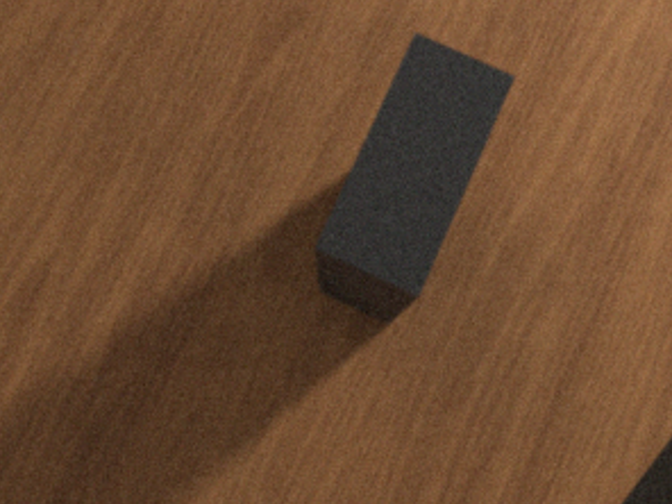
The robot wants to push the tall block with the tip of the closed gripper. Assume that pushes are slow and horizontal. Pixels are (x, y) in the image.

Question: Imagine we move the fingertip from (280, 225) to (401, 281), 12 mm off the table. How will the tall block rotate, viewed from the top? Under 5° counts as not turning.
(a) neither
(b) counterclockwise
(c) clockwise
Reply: b
